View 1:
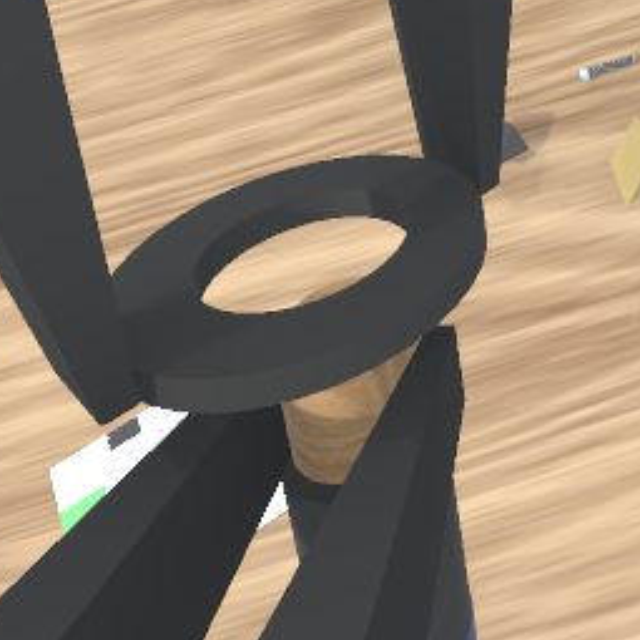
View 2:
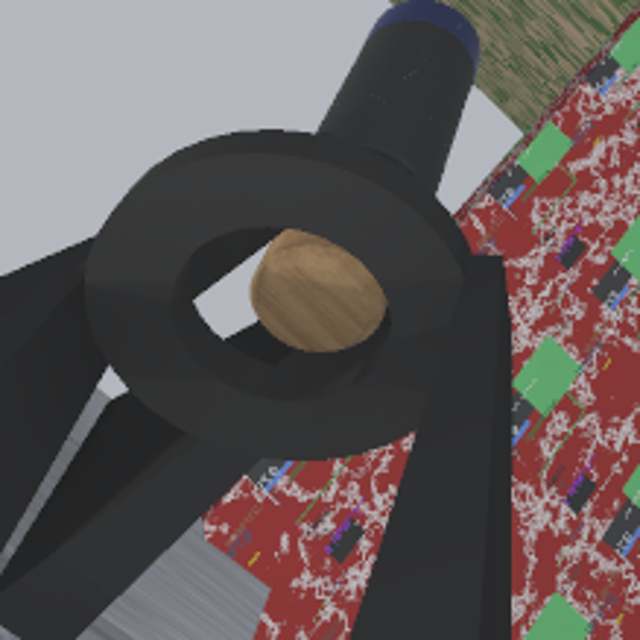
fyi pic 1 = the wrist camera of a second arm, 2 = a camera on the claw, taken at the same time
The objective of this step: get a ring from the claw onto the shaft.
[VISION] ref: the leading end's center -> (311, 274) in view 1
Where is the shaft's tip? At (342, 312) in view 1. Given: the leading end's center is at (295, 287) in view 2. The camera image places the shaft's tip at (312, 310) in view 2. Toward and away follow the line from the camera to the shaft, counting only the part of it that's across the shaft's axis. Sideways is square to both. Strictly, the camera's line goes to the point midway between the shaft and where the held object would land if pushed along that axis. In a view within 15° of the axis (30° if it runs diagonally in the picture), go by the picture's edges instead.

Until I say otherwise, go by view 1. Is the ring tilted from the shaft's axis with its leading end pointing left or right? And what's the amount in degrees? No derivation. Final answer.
right, 1°
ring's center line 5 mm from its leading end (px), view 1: (305, 245)
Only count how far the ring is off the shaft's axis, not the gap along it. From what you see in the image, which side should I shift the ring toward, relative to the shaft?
The right
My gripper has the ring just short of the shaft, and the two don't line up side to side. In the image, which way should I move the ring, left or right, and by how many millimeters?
Right, 3 mm
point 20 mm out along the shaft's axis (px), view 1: (321, 192)
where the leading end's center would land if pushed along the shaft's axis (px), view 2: (303, 269)
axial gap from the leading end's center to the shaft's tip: 3 mm
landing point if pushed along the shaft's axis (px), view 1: (314, 292)
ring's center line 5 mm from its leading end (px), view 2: (281, 315)
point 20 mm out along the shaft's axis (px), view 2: (258, 435)
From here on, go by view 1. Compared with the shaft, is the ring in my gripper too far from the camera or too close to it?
It's too far from the camera.
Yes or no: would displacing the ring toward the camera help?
Yes
